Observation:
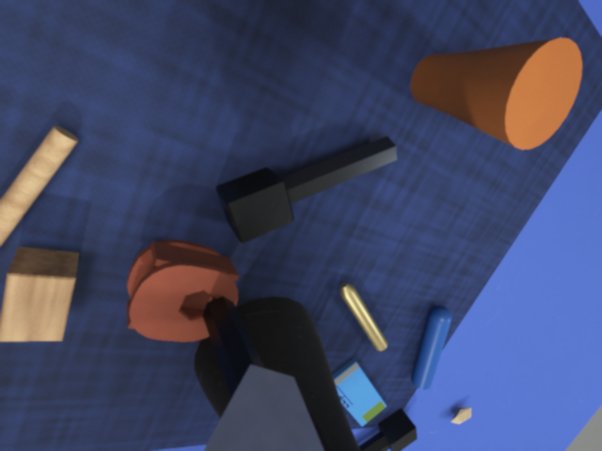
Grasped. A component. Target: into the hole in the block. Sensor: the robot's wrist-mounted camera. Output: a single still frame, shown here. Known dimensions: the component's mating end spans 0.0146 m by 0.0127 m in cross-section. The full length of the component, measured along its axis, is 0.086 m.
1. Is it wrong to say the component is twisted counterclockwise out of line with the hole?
No
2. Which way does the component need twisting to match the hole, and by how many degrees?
Clockwise, 8°
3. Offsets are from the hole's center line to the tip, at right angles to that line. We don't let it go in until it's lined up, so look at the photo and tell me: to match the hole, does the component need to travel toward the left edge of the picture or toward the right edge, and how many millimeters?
Toward the left edge, 7.6 mm
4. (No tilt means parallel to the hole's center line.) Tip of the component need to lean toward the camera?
No
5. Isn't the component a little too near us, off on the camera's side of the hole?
No
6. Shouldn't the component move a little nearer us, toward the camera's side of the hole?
Yes
